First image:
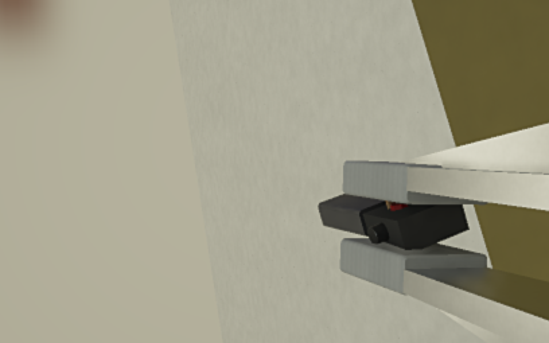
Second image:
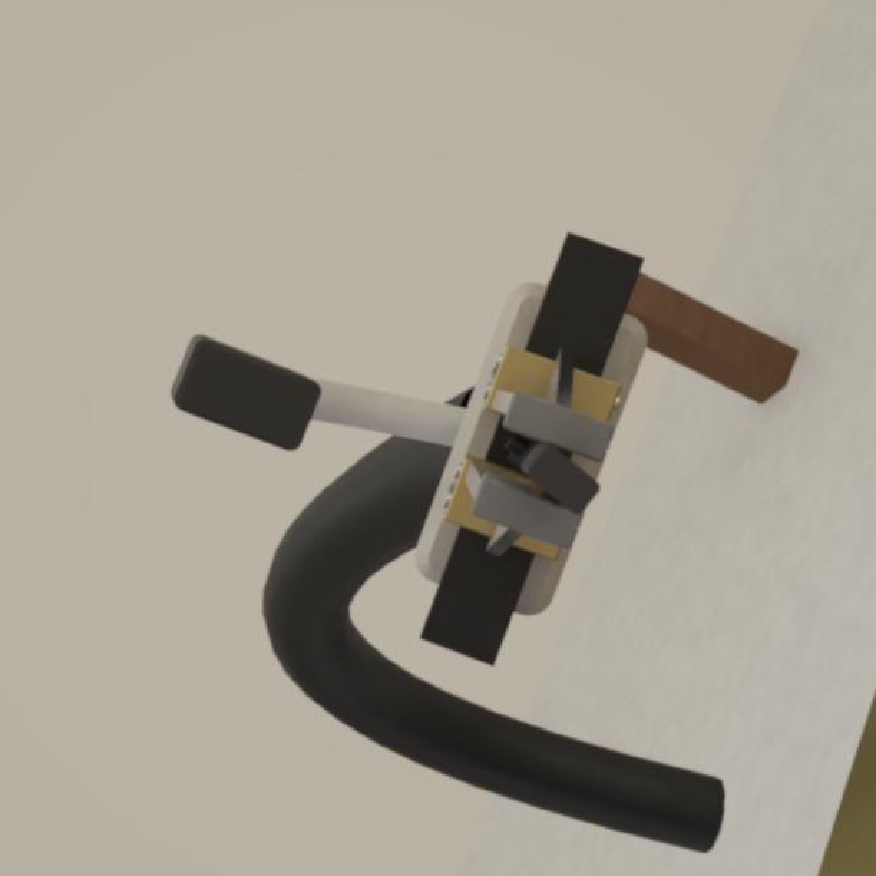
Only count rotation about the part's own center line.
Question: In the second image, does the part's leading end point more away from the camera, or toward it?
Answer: toward
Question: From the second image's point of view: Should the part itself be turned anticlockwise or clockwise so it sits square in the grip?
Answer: anticlockwise
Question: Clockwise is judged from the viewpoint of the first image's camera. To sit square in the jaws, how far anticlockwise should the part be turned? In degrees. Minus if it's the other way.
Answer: -20
